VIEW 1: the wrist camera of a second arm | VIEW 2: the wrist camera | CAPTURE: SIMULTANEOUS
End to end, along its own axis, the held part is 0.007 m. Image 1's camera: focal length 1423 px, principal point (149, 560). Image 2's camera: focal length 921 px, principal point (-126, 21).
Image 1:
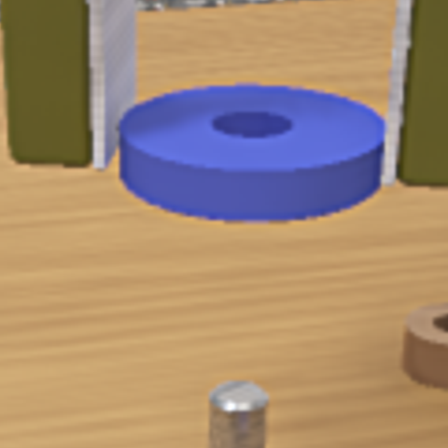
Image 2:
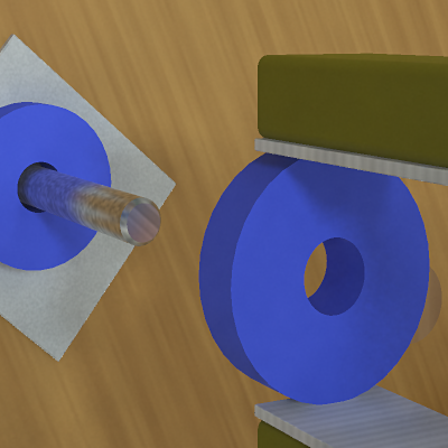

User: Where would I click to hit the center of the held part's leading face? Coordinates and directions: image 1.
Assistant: (250, 174)
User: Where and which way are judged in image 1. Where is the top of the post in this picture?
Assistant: (238, 391)
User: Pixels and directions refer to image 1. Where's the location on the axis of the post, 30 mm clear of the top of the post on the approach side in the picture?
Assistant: (245, 199)
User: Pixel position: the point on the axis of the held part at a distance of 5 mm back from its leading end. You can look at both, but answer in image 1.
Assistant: (252, 139)
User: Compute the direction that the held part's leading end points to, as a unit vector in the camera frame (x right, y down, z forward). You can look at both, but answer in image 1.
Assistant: [0.01, 0.82, 0.57]
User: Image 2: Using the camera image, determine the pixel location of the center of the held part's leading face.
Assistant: (297, 264)
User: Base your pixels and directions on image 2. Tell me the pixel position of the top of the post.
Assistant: (143, 222)
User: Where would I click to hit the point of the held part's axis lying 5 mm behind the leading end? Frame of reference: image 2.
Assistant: (323, 272)
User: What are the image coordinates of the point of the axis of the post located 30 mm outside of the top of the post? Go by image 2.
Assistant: (262, 263)
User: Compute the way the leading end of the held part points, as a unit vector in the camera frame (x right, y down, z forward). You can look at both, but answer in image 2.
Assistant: [-0.33, 0.00, 0.94]
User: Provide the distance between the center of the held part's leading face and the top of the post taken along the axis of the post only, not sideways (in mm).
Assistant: 31.8
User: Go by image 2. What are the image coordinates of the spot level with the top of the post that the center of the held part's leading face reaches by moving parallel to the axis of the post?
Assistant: (166, 221)
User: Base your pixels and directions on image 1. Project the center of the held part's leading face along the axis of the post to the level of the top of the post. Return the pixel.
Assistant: (243, 376)
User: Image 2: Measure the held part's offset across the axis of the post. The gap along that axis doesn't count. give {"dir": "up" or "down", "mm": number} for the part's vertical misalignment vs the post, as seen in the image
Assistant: {"dir": "up", "mm": 1.6}
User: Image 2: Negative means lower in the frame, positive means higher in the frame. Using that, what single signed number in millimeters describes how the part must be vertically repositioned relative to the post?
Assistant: -1.6 mm
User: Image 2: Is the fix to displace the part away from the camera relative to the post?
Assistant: No
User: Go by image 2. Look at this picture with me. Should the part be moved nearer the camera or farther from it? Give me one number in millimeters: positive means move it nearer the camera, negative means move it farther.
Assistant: +4.8 mm
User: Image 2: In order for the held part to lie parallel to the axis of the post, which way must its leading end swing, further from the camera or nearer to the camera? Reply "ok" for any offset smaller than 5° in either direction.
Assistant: ok
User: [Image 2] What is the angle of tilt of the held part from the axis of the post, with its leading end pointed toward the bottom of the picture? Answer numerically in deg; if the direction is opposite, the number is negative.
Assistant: 0
